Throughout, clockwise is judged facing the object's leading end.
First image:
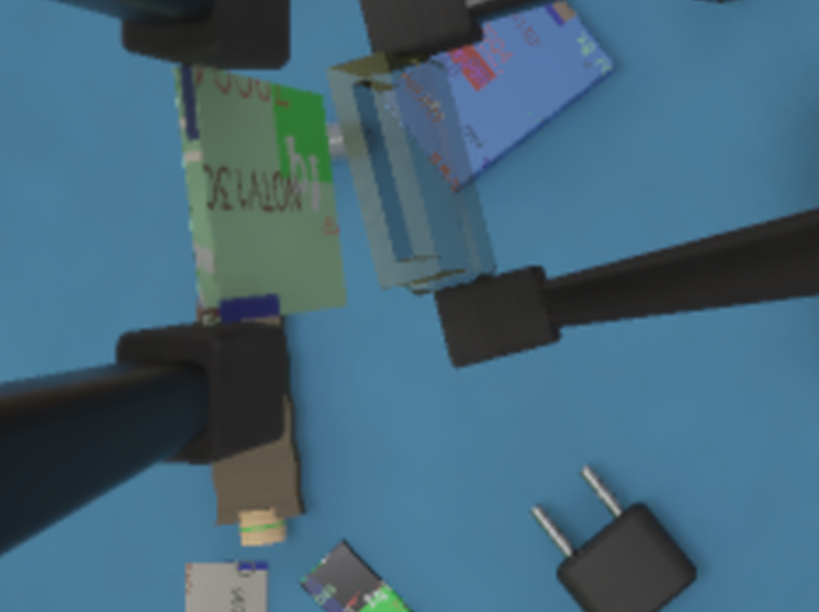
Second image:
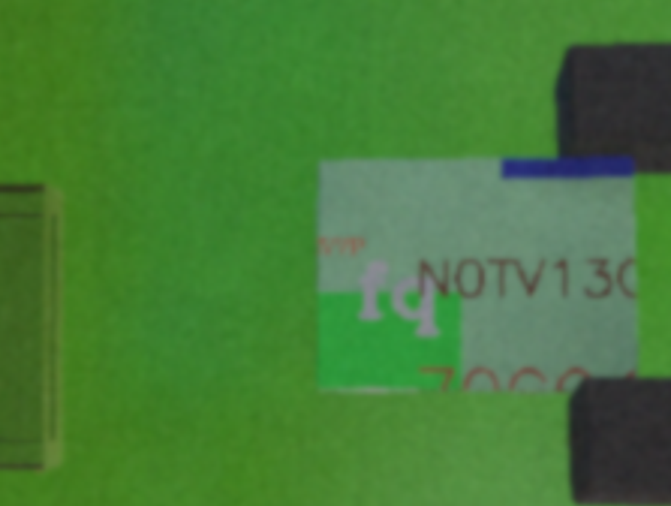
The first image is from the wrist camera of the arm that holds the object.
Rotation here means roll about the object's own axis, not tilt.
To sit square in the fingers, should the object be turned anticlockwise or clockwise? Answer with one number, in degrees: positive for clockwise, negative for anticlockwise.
-8
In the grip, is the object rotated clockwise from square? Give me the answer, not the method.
yes
